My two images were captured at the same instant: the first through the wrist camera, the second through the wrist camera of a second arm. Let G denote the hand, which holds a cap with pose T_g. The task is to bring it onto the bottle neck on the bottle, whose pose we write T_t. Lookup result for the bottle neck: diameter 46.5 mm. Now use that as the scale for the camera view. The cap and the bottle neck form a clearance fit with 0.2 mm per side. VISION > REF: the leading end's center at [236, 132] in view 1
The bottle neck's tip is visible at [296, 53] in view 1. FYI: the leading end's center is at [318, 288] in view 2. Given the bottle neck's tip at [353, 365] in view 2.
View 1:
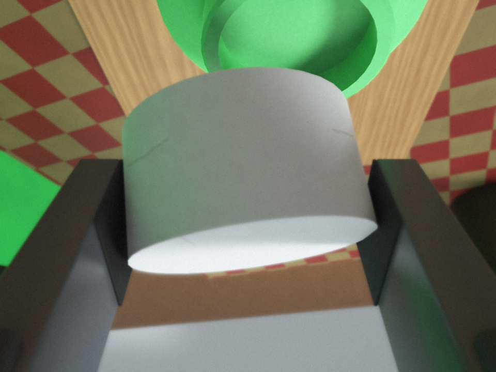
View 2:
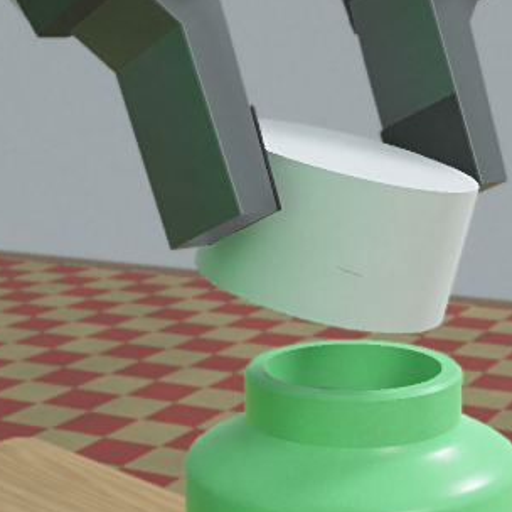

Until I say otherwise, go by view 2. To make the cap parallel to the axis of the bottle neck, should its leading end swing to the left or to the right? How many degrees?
13 degrees right
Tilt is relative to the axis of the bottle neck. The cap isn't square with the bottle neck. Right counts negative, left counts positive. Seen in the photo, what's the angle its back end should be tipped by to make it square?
13°
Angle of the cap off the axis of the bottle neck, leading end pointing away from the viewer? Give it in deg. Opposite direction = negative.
3
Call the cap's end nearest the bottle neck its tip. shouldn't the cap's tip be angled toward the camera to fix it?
yes
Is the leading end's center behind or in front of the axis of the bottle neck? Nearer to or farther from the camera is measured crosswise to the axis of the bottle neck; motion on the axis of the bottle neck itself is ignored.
In front
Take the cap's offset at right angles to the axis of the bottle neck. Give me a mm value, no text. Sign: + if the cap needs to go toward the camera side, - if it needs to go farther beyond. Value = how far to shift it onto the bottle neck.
-14
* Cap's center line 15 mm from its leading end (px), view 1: [245, 193]
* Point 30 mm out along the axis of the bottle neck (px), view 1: [304, 156]
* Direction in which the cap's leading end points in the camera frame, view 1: [-0.14, -0.94, 0.32]
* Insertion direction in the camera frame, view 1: [0.00, -0.87, 0.50]
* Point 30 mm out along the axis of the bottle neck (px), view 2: [354, 226]
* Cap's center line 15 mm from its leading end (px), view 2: [336, 216]
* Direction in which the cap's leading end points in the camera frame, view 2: [-0.23, 0.93, 0.29]
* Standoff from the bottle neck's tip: 20 mm
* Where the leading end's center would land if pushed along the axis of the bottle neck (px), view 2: [318, 383]
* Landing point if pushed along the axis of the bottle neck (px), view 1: [237, 69]
